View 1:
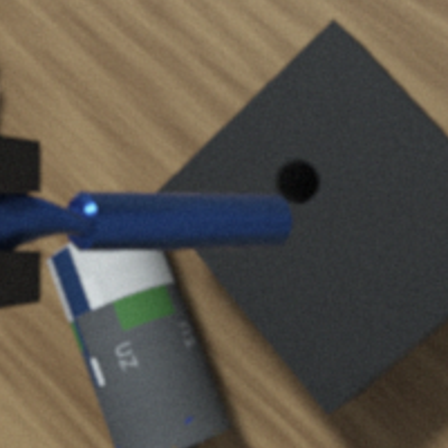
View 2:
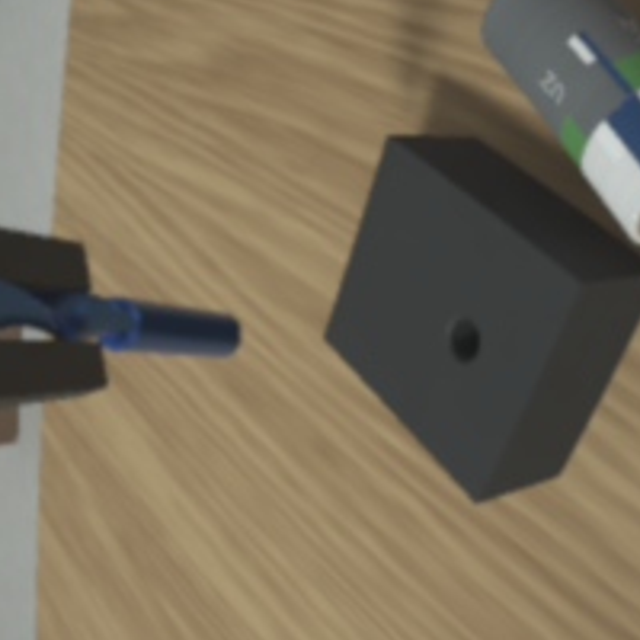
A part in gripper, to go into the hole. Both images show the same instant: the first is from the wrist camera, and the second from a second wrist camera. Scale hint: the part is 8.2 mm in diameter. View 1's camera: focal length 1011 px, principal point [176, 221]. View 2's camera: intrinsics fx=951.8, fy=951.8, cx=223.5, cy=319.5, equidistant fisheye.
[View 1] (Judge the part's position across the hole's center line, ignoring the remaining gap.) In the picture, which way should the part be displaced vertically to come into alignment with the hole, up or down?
Up

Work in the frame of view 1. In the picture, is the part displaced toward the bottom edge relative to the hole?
Yes

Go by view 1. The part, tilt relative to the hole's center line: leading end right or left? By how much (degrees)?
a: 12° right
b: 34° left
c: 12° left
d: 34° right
d

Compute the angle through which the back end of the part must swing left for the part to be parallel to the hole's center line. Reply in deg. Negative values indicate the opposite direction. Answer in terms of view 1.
-34

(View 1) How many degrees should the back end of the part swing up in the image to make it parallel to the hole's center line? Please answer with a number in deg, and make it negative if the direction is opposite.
1

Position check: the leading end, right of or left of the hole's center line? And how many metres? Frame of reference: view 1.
right, 0.0102 m
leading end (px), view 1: [278, 221]
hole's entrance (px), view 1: [297, 182]
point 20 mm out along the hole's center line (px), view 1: [266, 176]
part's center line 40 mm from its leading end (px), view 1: [39, 221]
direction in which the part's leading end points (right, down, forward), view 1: [0.83, 0.00, 0.55]
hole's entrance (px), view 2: [463, 339]
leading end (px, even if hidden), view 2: [223, 335]
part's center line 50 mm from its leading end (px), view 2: [47, 316]
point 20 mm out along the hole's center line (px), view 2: [385, 353]
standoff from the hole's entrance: 0.0463 m
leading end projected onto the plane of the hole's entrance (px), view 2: [419, 308]
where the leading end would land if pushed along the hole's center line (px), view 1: [348, 227]
